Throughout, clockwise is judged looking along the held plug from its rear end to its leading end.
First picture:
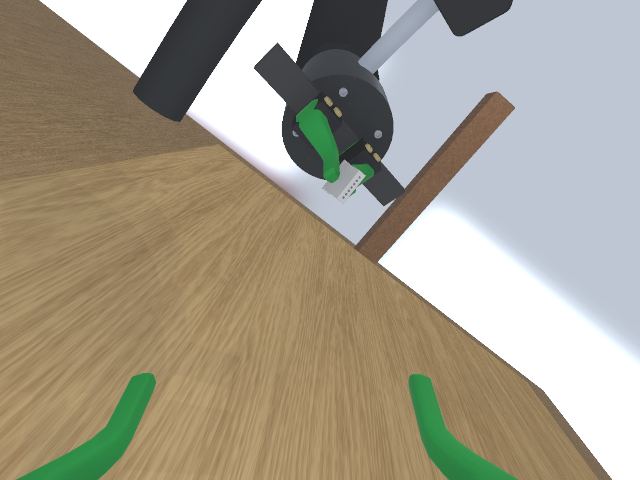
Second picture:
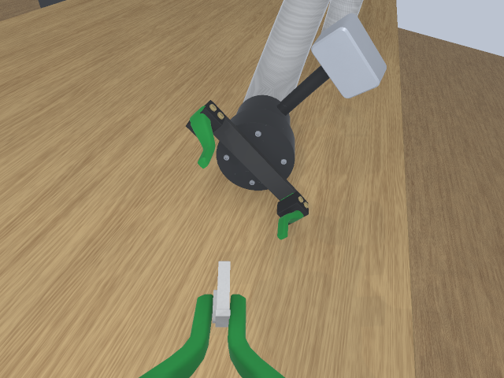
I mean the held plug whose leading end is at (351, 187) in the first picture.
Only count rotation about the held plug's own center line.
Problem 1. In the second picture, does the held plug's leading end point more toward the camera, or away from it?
Away
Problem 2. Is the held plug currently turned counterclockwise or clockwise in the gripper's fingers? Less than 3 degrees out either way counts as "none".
Clockwise
